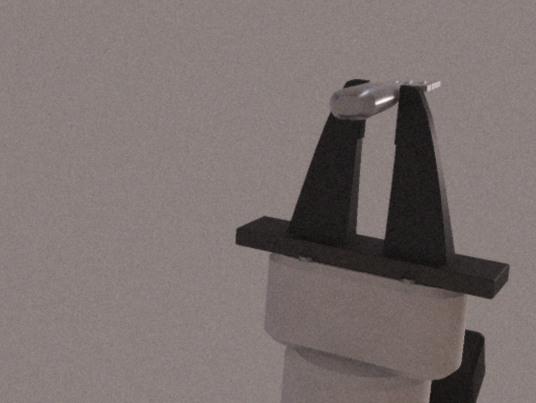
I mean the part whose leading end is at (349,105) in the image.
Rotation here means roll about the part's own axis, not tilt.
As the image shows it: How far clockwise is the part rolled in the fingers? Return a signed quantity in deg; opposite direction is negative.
-6

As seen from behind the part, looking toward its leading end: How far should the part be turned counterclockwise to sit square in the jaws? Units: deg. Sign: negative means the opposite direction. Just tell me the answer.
6

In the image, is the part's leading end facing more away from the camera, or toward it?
toward

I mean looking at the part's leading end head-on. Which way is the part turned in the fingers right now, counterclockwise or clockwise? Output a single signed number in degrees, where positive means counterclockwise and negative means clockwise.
6
